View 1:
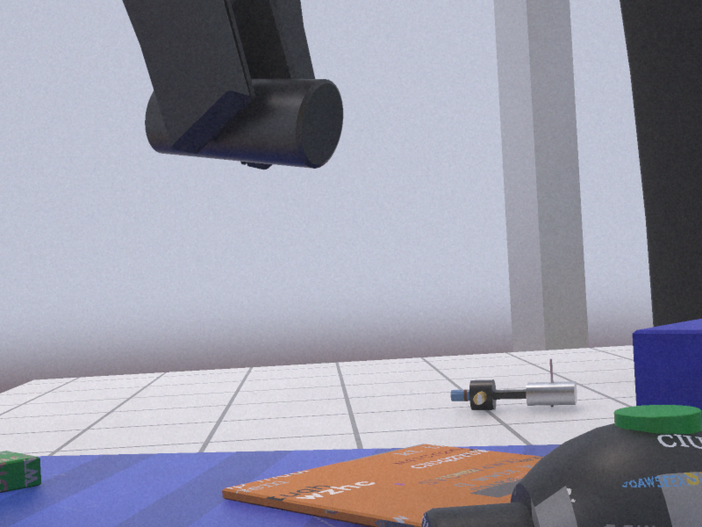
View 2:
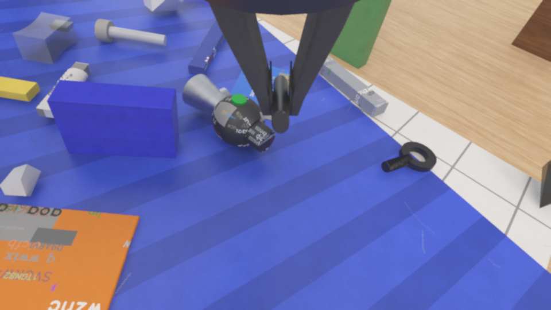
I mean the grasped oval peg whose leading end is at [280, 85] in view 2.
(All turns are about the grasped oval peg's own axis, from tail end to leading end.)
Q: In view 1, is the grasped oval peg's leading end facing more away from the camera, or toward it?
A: Toward
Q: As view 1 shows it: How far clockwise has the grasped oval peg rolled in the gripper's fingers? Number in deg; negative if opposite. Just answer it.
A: 1
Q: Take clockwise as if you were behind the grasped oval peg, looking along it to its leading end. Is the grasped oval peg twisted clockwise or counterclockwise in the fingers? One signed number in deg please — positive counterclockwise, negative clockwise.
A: 1
